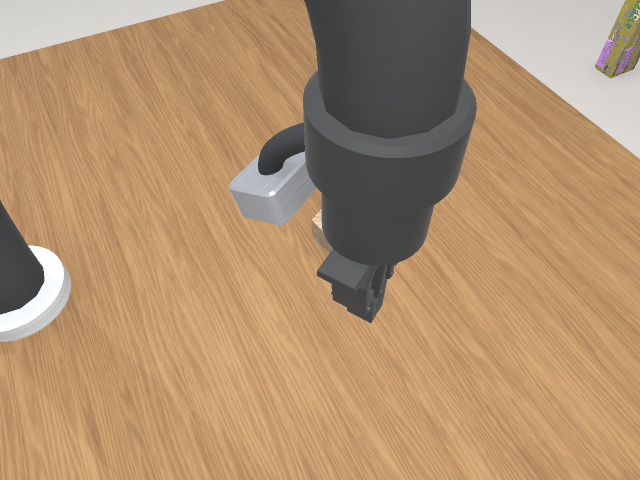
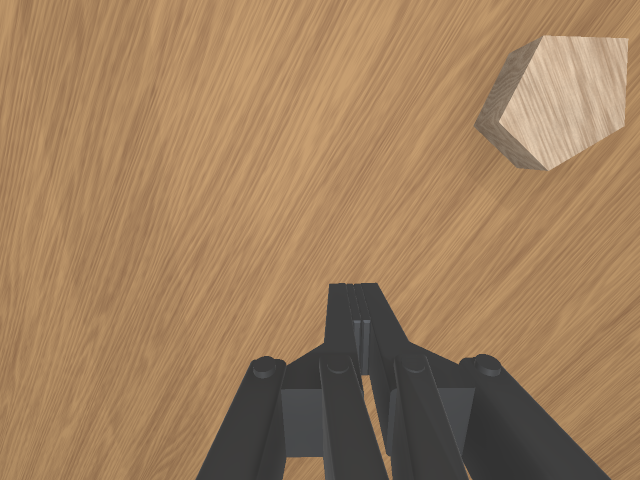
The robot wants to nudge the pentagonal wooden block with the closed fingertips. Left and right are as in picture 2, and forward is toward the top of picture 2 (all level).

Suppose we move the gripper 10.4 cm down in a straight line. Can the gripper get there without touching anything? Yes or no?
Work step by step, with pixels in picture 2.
Path of the gripper's tip: (352, 306) to (337, 228)
Height above the table: 8.6 cm to -1.8 cm
After 8.6 cm, a finger hits the table at (335, 222).
Answer: No
